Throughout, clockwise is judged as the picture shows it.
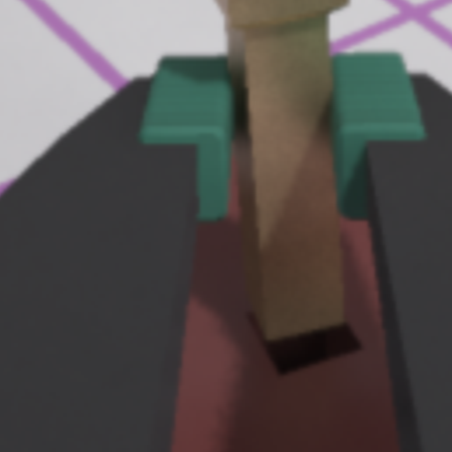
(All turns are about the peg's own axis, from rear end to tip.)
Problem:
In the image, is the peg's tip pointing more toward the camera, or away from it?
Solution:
away
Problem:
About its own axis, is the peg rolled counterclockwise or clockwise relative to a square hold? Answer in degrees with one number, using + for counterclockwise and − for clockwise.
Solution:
16
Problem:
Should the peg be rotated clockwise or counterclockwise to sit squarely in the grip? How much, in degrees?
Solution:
clockwise, 16 degrees
